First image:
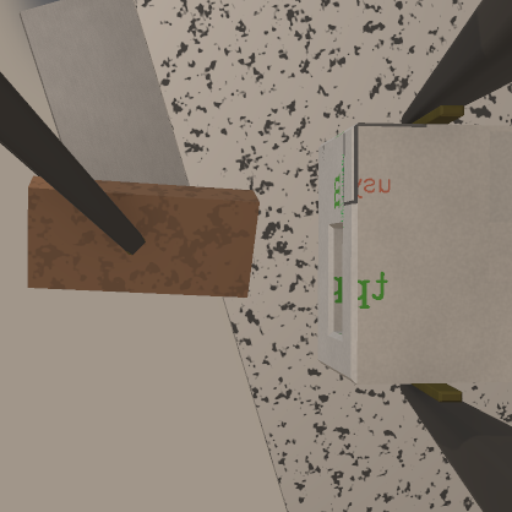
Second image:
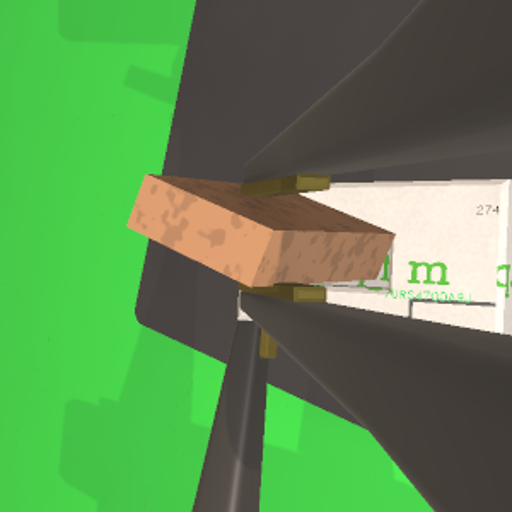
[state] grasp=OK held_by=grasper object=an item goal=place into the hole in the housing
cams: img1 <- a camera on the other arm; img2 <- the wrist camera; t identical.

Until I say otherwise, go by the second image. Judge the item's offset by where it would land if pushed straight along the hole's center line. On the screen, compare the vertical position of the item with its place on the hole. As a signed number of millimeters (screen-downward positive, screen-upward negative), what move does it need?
+5.6 mm
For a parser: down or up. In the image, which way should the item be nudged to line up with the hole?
down
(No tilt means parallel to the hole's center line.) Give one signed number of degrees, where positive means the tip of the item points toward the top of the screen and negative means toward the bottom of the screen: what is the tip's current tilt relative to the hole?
1.6
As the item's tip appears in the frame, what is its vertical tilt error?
Tip tilted up
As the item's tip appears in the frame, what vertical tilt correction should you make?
Tip tilted down
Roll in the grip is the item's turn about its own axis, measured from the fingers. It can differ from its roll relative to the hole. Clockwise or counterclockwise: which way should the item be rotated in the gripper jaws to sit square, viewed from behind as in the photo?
Counterclockwise
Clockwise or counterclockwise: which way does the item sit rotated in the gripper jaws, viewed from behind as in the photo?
Clockwise
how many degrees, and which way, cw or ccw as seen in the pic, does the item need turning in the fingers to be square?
21.8° ccw
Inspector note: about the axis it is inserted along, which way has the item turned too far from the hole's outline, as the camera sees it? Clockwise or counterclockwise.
clockwise
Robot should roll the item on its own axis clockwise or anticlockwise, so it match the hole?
anticlockwise
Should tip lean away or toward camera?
toward
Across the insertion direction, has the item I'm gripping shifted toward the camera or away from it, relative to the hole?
It has shifted toward the camera.
